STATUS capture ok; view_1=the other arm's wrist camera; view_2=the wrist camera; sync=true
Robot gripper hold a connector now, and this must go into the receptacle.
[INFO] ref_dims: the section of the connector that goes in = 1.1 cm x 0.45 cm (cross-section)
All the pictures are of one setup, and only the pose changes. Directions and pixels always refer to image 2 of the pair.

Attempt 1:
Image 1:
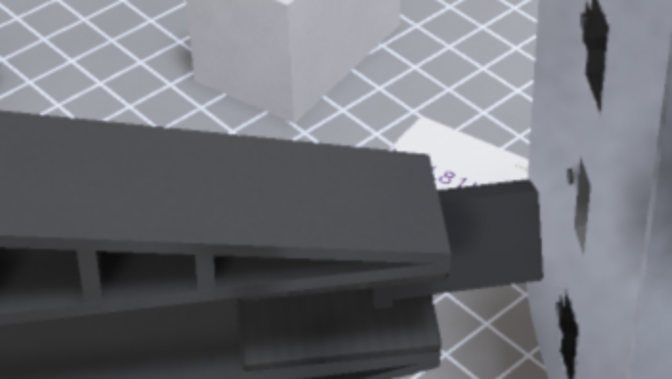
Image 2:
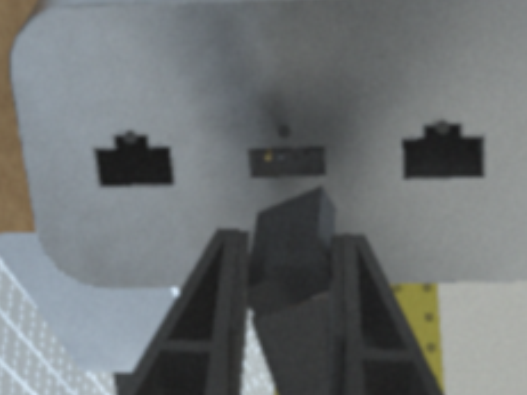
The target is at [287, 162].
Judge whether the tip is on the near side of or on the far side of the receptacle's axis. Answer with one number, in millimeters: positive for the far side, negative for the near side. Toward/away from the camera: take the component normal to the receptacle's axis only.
4
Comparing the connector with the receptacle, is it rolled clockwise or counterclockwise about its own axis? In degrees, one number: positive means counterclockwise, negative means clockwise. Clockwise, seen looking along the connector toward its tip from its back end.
24
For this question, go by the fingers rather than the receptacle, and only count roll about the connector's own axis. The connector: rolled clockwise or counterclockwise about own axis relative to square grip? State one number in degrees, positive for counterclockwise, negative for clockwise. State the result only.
30
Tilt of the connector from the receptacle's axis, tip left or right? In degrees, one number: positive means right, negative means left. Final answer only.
1
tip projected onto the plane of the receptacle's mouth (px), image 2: [298, 186]

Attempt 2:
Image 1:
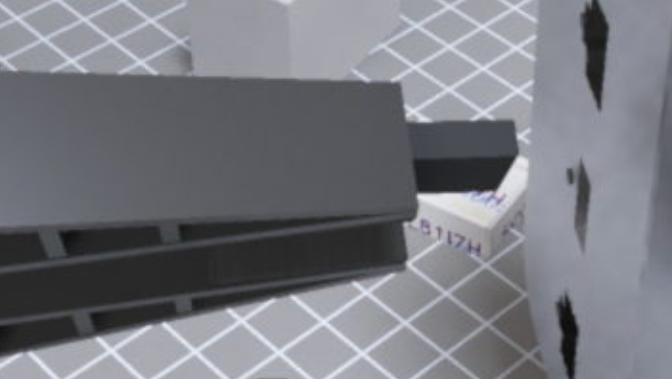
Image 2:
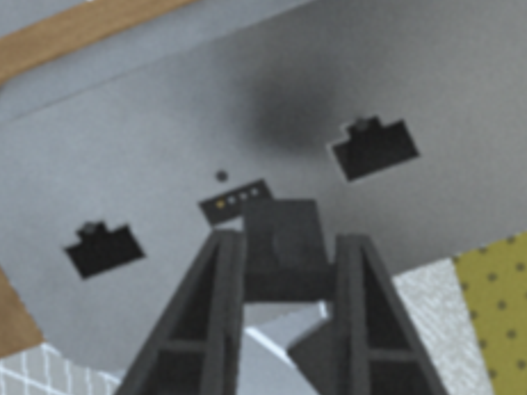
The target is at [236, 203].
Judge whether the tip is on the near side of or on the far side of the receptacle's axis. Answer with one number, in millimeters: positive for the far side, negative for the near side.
-5
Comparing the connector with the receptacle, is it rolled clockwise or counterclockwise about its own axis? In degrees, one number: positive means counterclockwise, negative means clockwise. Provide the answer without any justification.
-26
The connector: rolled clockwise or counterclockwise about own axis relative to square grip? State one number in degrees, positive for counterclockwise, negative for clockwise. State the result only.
0
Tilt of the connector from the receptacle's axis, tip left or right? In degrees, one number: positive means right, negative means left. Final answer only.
-6
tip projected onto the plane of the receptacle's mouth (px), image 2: [280, 178]
